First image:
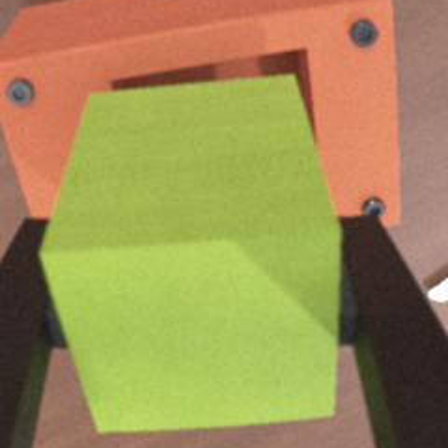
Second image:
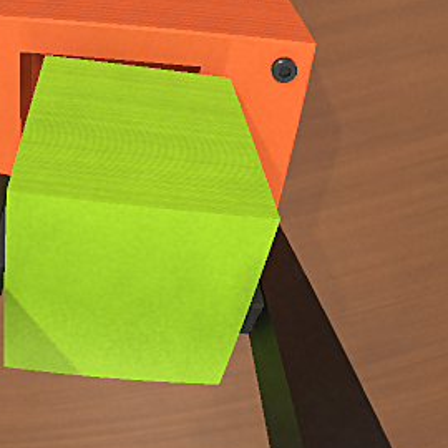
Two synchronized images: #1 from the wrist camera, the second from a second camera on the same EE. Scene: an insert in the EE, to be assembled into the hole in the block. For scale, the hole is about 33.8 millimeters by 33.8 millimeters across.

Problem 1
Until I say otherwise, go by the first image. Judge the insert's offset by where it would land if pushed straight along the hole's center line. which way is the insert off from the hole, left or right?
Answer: left

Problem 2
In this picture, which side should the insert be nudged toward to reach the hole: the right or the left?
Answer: It should be nudged toward the right.

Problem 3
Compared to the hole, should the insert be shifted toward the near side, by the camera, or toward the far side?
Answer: Toward the near side, 1 mm.

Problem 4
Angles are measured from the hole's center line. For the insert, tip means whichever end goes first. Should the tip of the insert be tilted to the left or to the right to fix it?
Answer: The tip should be tilted to the left.

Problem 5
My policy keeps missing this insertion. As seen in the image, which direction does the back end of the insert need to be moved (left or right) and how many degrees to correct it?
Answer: Right, 2 degrees

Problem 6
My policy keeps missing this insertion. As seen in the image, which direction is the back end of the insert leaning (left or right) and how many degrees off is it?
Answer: Left, 2 degrees

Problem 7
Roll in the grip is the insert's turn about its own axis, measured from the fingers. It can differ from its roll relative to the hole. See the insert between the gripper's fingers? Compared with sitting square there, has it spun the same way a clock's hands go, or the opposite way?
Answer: It has spun the opposite way to a clock's hands, by 5°.

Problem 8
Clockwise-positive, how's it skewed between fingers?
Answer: -5°

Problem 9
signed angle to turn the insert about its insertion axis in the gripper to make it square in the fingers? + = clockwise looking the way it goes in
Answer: +5°

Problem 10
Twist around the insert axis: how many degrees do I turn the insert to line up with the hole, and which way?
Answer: 4°, counterclockwise

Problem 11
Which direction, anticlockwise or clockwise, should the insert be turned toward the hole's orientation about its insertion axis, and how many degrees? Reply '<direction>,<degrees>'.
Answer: anticlockwise,4

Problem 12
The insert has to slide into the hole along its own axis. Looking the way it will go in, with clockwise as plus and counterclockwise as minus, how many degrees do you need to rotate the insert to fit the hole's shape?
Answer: -4°
